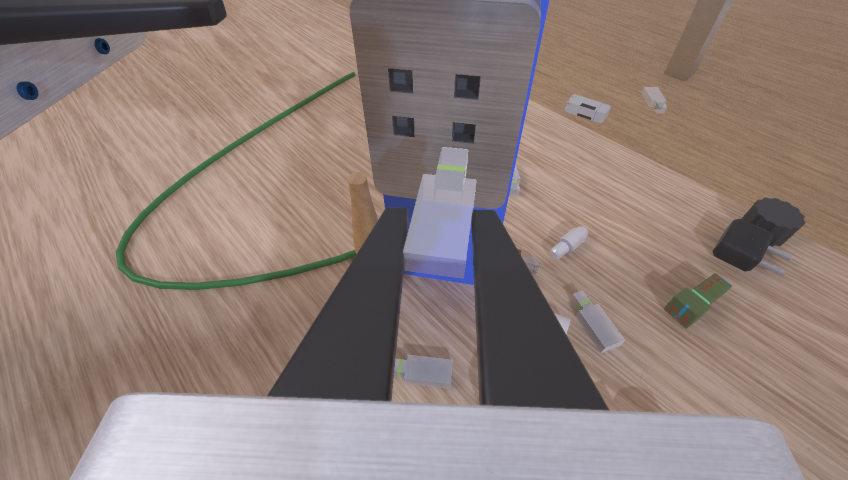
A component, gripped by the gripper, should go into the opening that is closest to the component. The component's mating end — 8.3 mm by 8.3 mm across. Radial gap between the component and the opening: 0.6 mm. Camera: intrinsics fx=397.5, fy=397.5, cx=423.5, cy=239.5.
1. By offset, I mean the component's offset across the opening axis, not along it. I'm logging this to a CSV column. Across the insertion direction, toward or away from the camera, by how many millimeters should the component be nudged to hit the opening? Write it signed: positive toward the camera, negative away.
-2.5
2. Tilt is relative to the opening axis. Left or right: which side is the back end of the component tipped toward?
Right
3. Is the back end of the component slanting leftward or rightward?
It slants rightward.
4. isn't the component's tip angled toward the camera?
yes
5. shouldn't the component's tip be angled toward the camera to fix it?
no
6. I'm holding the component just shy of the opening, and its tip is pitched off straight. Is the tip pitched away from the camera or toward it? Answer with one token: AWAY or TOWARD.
TOWARD
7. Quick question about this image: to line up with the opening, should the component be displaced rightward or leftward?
It should be displaced leftward.
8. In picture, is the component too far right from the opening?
Yes
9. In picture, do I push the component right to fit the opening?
No
